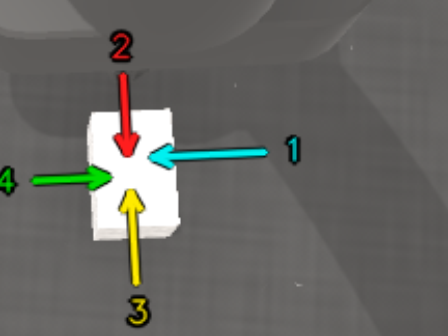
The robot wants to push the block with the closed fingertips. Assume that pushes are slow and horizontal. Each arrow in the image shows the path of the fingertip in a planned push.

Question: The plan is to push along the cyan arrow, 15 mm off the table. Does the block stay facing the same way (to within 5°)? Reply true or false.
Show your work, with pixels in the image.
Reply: The push goes from (264, 152) to (153, 157).
In the image, it goes mostly left.
The center of mass is at (131, 176).
The push's line passes above the center of mass.
Pushing left, above the center of mass, turns it counterclockwise.
Answer: false
